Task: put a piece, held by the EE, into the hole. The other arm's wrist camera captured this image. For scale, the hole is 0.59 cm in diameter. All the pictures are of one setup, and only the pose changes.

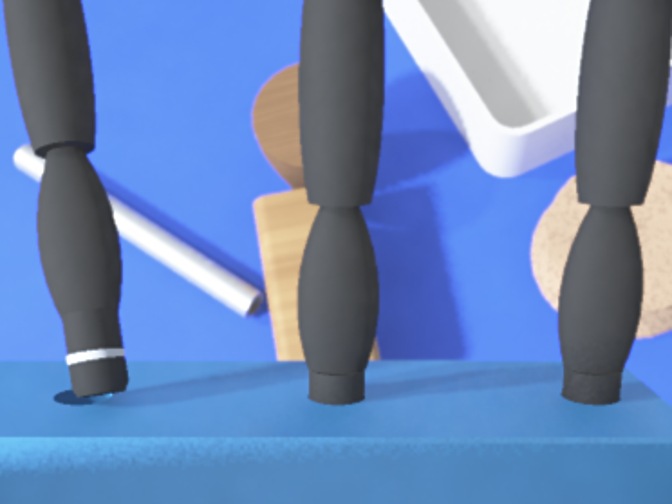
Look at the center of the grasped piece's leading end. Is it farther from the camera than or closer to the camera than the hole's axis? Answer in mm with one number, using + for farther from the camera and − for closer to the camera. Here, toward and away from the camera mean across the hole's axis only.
-2.8
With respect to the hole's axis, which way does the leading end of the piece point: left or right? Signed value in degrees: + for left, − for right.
-5
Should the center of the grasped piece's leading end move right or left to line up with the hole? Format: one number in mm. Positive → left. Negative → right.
2.0
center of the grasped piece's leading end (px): (102, 394)
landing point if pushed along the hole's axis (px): (102, 403)
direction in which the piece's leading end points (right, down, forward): [0.15, 0.99, -0.01]

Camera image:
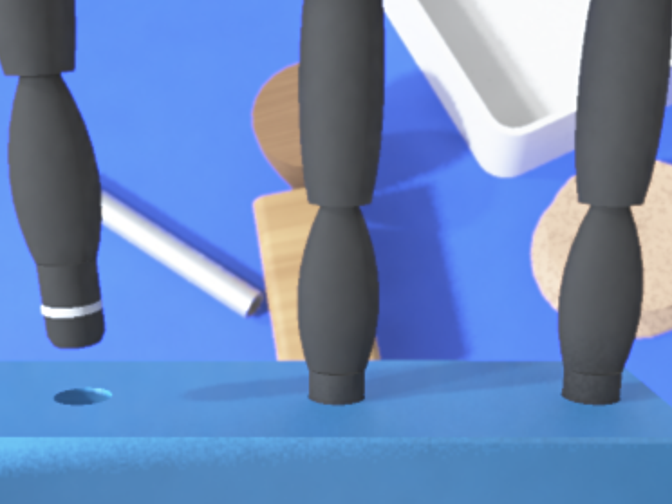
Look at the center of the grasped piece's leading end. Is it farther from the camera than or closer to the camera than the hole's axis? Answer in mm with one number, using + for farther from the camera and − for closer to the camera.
-3.6
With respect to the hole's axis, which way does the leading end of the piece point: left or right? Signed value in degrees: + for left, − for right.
-4
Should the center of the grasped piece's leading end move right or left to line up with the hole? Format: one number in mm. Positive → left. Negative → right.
-0.1
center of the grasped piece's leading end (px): (77, 341)
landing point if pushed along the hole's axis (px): (82, 407)
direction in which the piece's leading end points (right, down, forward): [0.05, 0.92, 0.38]

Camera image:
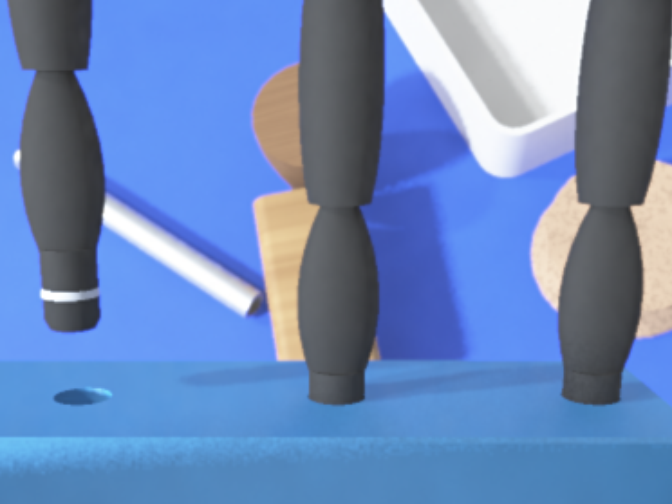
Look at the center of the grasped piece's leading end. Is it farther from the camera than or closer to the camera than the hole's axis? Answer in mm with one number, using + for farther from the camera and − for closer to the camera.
1.5
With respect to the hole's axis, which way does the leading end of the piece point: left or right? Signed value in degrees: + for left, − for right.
0
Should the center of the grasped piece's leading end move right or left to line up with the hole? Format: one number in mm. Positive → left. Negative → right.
-0.4
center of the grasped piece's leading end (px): (73, 327)
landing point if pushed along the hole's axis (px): (77, 392)
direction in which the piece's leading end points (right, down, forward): [0.00, 0.95, 0.32]

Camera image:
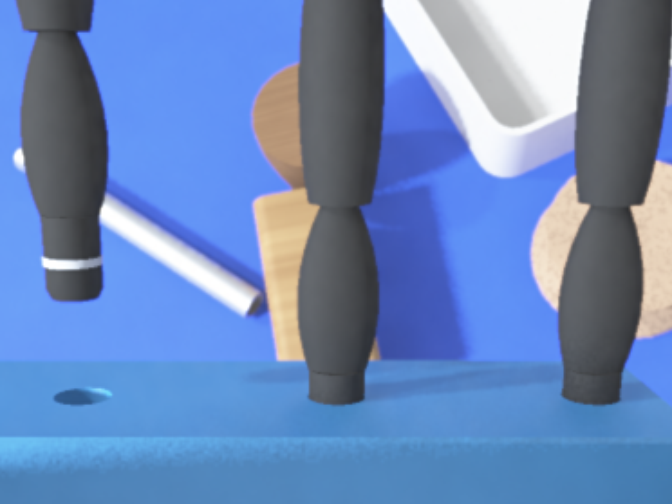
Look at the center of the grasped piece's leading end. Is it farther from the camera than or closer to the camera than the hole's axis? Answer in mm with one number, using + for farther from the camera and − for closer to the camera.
0.0
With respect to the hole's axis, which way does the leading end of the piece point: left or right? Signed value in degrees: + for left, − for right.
0
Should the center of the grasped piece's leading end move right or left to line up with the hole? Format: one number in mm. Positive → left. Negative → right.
0.0
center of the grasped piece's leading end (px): (75, 297)
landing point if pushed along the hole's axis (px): (82, 396)
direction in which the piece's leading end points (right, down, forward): [0.00, 0.95, 0.32]

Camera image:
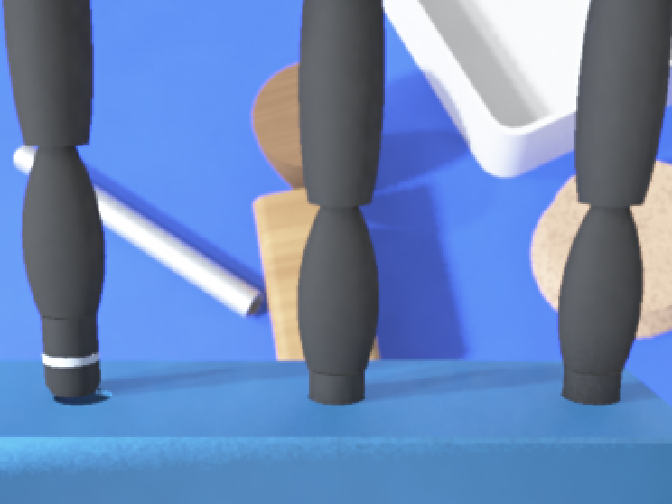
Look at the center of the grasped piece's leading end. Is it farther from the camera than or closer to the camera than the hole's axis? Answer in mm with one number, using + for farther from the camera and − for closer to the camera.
1.8
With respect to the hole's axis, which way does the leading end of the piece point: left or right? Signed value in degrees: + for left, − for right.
0
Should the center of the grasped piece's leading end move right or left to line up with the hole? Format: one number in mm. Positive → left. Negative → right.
-0.8
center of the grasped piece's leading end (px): (74, 390)
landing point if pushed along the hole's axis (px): (74, 391)
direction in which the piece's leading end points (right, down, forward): [0.00, 0.95, 0.31]

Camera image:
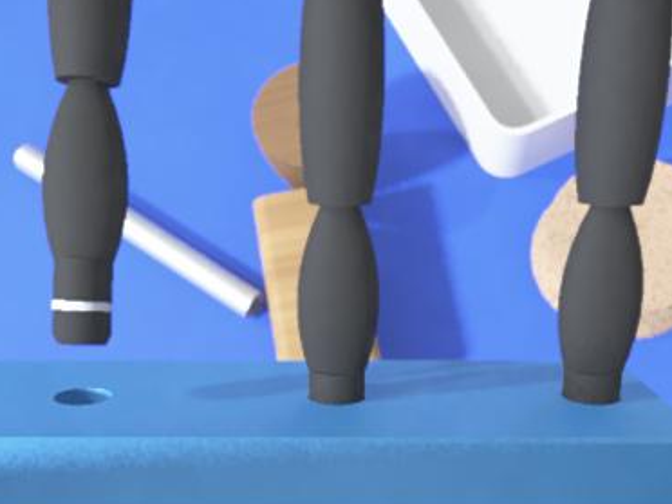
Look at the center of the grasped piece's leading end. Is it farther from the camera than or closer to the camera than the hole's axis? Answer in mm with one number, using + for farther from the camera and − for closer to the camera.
-3.7
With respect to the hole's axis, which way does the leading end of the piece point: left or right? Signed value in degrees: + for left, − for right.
5
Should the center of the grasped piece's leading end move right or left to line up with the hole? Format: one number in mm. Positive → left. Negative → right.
0.3
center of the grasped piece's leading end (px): (81, 344)
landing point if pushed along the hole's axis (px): (85, 407)
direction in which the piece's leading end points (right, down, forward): [-0.05, 0.99, 0.11]

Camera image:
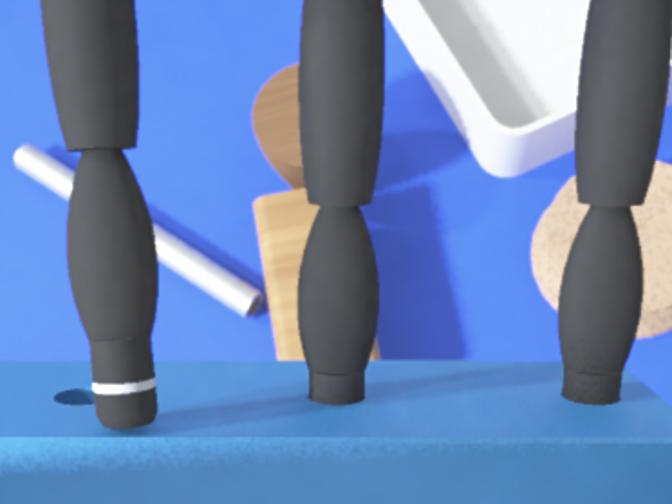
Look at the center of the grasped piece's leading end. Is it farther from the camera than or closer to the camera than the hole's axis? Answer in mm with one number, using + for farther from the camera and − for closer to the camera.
-10.7
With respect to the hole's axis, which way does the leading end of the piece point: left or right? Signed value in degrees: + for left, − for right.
-2
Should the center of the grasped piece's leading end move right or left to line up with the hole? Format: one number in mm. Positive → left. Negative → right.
4.2
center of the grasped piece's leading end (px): (128, 423)
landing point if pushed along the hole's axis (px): (128, 427)
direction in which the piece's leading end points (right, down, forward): [0.06, 0.98, 0.20]

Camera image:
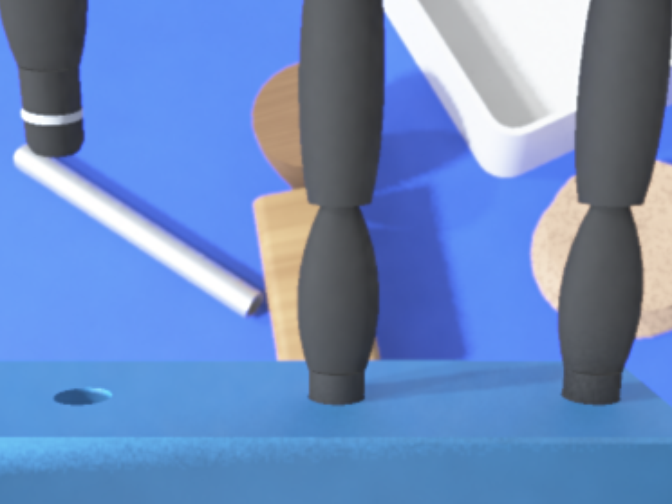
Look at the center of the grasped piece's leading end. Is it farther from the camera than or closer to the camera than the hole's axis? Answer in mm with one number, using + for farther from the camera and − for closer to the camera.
3.7
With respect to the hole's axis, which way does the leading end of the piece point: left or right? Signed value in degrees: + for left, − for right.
-1
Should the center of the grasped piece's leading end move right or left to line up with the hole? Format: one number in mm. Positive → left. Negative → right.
-0.9
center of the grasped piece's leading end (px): (56, 149)
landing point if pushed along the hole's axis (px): (73, 386)
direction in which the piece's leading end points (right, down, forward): [-0.04, 0.83, 0.56]
